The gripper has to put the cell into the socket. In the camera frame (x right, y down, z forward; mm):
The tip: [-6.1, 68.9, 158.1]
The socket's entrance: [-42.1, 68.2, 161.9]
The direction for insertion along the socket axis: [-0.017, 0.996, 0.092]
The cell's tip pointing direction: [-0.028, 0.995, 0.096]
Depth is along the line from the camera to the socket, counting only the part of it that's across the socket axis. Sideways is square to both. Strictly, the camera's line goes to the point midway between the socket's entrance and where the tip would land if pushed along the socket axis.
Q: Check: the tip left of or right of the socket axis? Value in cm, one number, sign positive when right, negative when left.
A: 3.51
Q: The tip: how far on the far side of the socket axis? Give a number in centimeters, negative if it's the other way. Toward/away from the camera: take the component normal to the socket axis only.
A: -0.91
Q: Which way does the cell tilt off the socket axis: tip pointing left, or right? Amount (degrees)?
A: left, 1 degree
